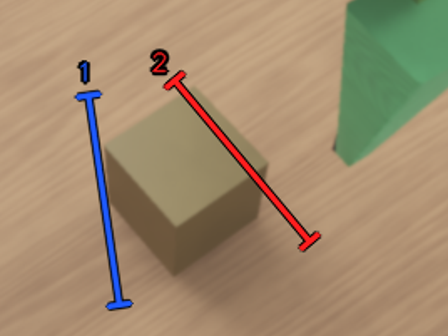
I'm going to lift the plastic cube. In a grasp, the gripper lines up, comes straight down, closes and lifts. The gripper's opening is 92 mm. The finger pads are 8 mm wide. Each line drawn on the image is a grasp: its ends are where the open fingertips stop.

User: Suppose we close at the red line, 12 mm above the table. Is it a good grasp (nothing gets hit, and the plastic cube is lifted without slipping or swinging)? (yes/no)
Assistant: no
